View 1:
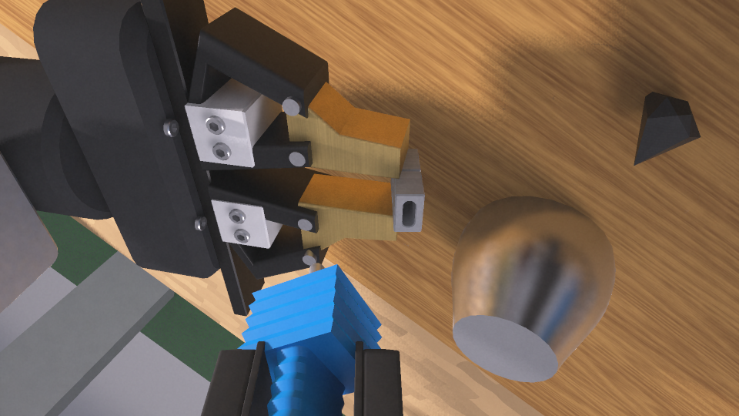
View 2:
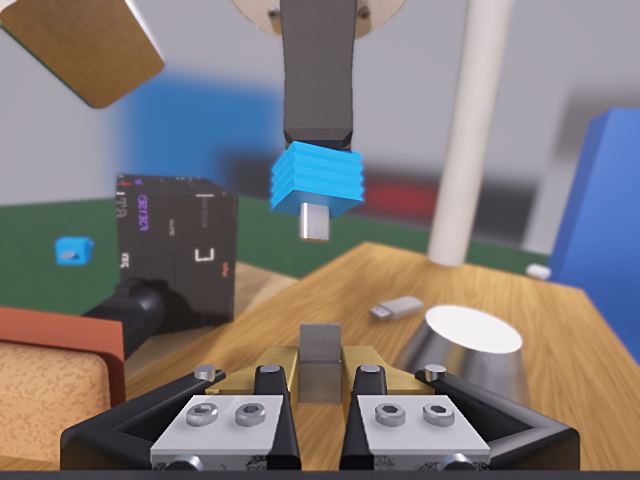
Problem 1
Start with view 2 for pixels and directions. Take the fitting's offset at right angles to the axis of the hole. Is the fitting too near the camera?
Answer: Yes

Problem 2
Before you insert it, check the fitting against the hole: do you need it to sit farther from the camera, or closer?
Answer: Farther

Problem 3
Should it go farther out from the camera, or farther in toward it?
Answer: Farther out from the camera, 21.0 mm.

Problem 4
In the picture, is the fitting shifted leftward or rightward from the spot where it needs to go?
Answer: It's shifted leftward.
